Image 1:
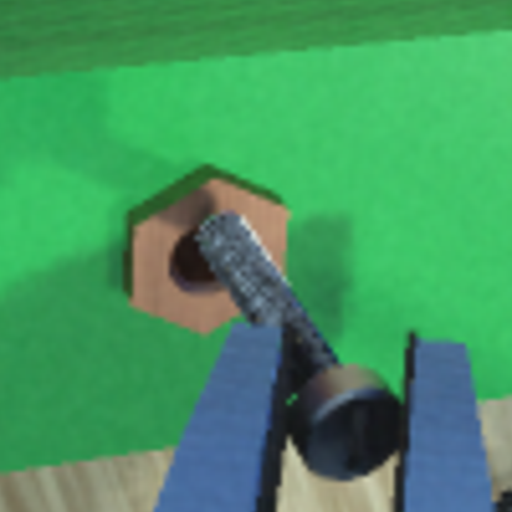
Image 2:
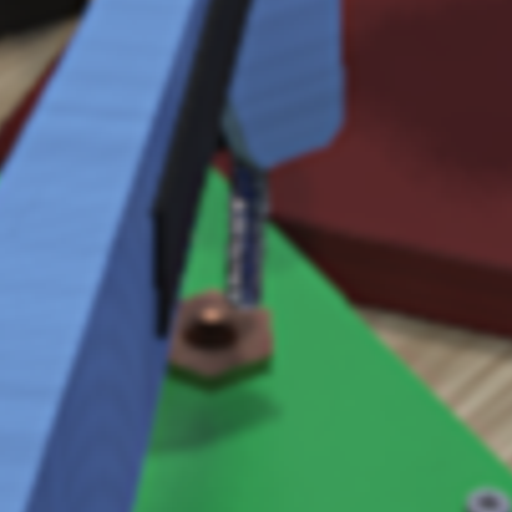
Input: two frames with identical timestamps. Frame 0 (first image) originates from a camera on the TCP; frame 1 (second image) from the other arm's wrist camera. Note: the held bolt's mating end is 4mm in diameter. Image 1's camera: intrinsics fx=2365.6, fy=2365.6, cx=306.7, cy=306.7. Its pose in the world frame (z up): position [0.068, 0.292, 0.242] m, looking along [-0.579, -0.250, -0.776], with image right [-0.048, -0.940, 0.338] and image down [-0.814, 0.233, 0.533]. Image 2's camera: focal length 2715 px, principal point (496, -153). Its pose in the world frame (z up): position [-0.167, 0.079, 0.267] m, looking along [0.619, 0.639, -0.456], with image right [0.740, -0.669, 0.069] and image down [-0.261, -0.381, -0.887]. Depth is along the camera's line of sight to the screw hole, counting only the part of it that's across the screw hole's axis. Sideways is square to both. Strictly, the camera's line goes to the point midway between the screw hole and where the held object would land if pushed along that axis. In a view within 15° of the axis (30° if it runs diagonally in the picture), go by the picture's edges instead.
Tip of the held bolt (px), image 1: (221, 233)
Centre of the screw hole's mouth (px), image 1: (210, 258)
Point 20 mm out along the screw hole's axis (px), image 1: (298, 406)
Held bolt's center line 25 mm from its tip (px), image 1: (346, 424)
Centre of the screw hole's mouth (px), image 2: (211, 330)
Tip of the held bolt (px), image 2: (243, 299)
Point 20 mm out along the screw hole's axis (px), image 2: (215, 163)
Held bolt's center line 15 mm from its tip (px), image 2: (249, 176)
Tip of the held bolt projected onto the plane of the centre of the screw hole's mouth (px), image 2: (243, 319)
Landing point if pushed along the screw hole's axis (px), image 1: (211, 216)
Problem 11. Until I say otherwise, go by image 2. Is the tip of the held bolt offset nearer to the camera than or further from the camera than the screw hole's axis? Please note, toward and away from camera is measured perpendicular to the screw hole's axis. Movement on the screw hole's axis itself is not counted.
Further
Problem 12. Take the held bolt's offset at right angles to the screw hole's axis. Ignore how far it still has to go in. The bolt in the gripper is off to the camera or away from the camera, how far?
Away from the camera, 2 mm.
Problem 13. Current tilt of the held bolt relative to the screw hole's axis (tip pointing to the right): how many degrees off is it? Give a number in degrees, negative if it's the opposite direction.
-1
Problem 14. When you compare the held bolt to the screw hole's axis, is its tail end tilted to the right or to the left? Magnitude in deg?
Right, 1°
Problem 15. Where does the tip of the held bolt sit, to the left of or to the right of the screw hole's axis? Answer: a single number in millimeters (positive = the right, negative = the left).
3
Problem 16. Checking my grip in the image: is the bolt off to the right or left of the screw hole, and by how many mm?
Right, 3 mm
